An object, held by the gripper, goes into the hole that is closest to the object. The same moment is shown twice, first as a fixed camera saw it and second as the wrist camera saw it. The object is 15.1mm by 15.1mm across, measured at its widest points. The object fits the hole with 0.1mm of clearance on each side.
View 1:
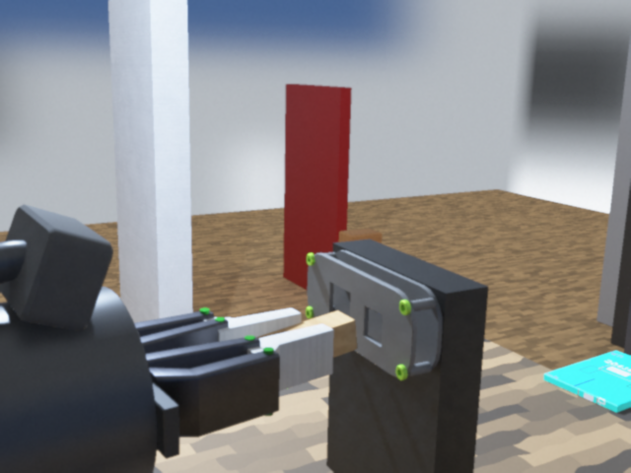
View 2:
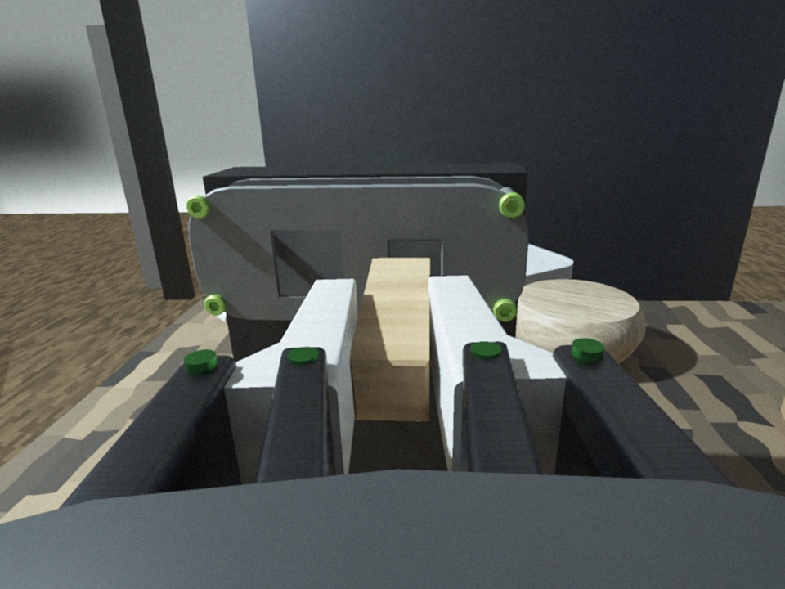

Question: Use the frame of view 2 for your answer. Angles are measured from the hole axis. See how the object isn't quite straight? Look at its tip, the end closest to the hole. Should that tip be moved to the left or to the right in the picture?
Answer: Right
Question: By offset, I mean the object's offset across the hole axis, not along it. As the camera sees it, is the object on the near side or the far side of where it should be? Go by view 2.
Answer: the far side
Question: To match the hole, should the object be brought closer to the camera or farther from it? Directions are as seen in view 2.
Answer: Closer
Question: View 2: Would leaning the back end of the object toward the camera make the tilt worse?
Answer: No
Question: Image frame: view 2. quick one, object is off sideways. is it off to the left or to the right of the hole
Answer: to the left
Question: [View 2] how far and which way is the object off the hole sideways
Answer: 2.6 mm left
